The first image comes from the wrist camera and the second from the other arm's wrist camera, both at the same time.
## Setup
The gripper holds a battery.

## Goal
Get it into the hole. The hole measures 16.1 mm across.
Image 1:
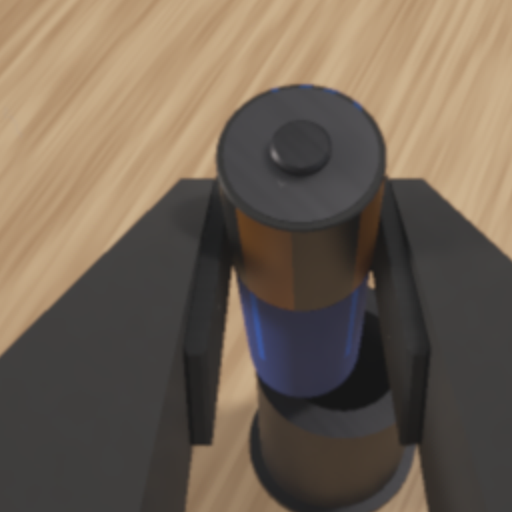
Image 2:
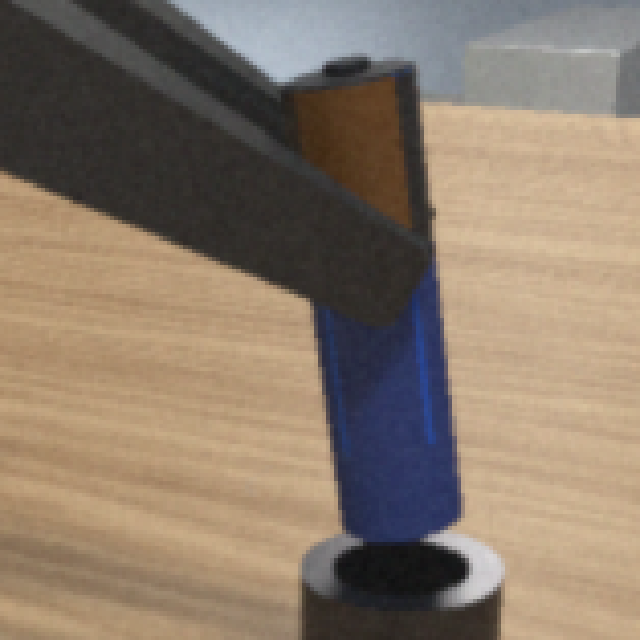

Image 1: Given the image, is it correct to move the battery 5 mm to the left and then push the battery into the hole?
Not yet. That move goes the wrong way. Swing the battery's back end 8° away from the viewer, pivoting on its lower end. Shift the battery 5 mm to the right. Then slide it straight in.
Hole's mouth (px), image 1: (342, 356)
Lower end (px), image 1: (303, 345)
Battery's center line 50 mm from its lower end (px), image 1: (301, 152)
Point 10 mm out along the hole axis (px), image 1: (345, 322)
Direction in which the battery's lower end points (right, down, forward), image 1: [0.02, 0.51, 0.86]
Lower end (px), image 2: (402, 521)
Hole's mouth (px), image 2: (401, 566)
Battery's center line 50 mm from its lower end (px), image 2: (347, 72)
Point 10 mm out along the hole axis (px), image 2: (404, 486)
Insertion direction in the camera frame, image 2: [0.03, 0.86, 0.51]
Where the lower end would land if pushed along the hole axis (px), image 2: (401, 548)
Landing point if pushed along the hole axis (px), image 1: (303, 357)

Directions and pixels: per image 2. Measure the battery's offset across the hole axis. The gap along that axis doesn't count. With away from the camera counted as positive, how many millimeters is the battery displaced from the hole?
5 mm

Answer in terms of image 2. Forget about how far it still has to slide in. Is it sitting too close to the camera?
No
